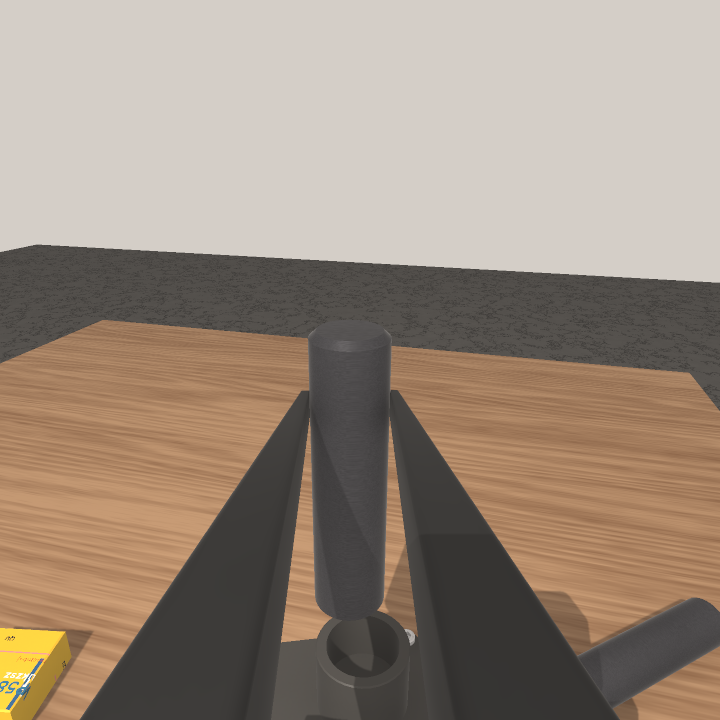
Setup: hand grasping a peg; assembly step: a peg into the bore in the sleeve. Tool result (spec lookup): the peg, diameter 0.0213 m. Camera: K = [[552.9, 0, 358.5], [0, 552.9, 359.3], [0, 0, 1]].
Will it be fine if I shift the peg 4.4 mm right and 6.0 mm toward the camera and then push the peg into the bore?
No. That move goes the wrong way. Move the peg 4.4 mm right and 6.0 mm away from the camera. Then guide it straight in.
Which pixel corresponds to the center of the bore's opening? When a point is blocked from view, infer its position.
[363, 644]
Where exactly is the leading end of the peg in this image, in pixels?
[349, 598]
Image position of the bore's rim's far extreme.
[362, 615]
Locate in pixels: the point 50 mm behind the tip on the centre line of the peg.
[349, 457]
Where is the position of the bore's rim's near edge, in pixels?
[363, 677]
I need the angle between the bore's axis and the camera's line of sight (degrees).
41.6°
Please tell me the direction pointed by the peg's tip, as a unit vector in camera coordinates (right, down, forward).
[-0.01, 0.93, 0.36]
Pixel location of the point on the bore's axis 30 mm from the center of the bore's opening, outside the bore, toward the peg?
[363, 573]
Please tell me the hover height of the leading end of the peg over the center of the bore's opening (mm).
25.9 mm
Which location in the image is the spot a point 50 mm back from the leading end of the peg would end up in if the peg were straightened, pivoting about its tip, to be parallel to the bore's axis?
[349, 457]
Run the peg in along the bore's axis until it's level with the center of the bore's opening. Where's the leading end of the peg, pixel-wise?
[349, 660]
